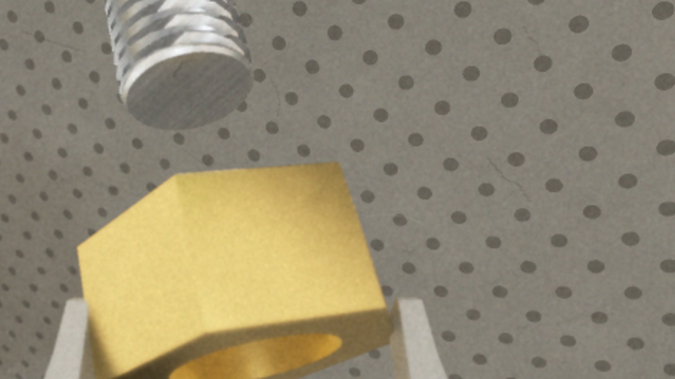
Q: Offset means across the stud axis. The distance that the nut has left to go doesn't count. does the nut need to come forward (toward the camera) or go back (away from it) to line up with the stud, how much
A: back, 2.2 mm
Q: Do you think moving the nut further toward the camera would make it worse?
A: Yes
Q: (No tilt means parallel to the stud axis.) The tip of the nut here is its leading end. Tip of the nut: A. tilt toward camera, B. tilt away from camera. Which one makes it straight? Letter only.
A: B
